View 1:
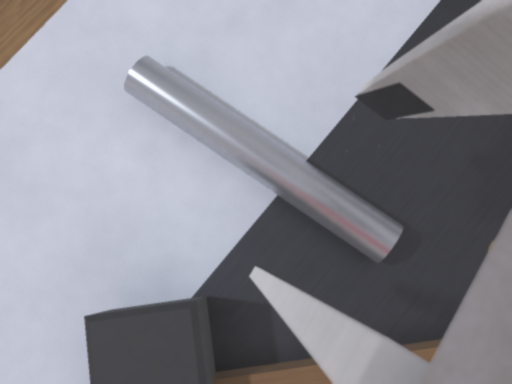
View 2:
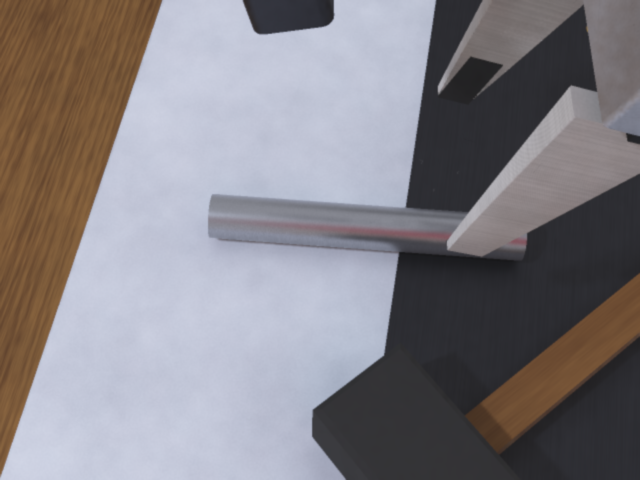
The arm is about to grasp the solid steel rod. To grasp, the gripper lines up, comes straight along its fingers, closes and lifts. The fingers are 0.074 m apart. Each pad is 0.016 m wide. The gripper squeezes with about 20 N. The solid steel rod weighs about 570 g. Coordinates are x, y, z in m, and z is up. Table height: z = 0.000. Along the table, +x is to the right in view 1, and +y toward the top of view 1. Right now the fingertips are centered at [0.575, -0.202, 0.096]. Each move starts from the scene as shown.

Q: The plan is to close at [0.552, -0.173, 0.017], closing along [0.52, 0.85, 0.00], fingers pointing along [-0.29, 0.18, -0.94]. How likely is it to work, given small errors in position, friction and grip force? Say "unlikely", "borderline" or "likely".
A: borderline

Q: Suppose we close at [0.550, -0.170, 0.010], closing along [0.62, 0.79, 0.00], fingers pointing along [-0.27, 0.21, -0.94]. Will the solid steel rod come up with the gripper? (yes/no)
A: yes

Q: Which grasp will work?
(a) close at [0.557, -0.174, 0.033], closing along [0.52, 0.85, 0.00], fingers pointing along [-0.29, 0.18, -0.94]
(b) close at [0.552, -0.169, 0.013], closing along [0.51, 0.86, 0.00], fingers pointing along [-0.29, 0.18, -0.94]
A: (b)

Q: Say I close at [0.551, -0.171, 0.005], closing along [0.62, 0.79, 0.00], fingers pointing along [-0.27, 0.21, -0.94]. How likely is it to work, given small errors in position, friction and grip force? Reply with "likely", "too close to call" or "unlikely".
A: likely

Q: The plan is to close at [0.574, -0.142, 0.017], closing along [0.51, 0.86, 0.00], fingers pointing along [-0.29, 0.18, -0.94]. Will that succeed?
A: No

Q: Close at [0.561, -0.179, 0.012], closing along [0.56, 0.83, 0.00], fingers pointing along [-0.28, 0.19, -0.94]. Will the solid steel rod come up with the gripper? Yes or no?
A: Yes
